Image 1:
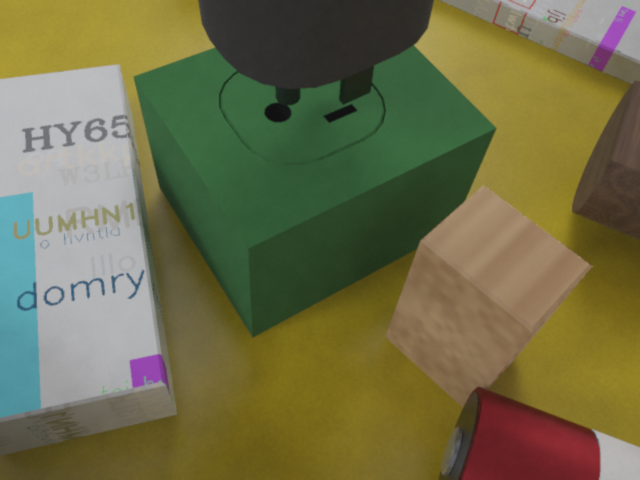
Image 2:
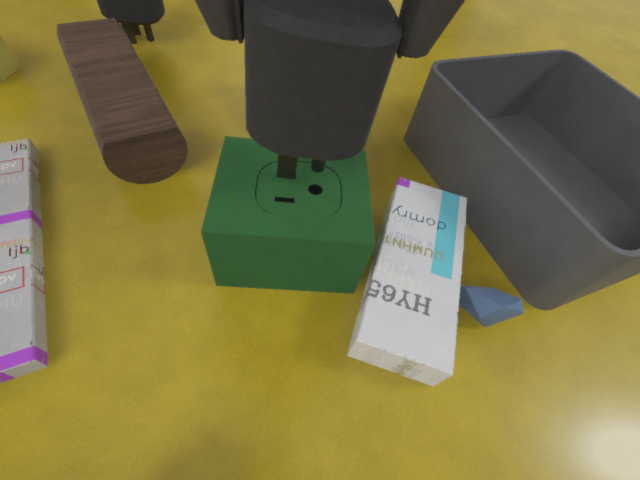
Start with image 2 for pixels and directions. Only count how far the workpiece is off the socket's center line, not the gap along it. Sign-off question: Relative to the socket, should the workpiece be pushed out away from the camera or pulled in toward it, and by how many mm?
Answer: In toward the camera, 3 mm
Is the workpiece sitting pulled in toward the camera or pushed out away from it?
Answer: Pushed out away from the camera, 3 mm.
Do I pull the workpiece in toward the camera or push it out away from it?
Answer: Pull it in toward the camera, 3 mm.
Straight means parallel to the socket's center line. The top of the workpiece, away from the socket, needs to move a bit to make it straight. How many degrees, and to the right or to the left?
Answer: 3° to the left
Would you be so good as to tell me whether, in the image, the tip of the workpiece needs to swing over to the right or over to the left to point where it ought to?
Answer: It needs to swing 3° over to the right.
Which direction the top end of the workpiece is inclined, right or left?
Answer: It is inclined to the right.
